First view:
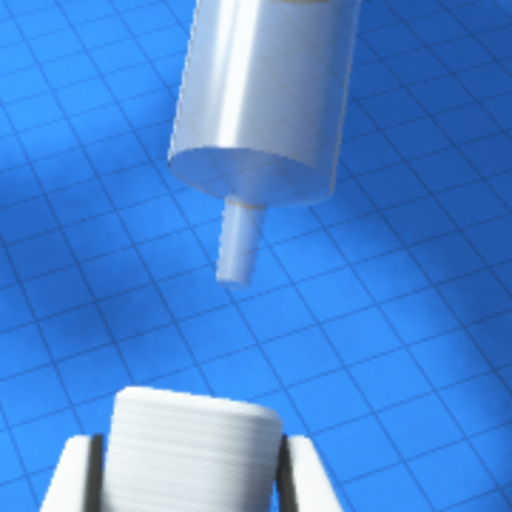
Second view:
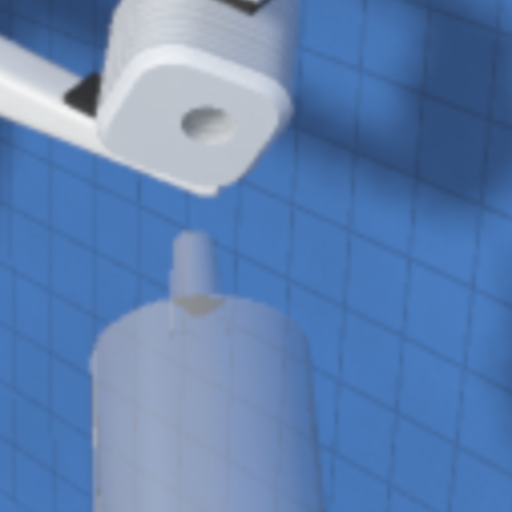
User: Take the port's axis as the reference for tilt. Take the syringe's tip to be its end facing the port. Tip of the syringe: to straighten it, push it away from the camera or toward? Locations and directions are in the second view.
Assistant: Away
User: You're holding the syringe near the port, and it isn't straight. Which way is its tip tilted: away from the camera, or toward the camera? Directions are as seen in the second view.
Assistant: toward
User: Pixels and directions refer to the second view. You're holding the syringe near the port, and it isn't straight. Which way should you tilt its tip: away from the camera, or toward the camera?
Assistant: away
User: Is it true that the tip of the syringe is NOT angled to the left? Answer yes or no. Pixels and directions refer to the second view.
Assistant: no
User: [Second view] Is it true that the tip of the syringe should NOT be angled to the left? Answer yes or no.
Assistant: yes
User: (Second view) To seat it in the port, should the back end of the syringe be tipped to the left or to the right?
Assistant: left
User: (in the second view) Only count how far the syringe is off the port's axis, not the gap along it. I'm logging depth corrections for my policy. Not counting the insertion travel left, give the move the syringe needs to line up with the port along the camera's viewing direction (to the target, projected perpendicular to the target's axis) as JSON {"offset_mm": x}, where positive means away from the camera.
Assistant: {"offset_mm": -2.1}
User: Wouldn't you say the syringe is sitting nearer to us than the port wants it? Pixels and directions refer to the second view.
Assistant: No
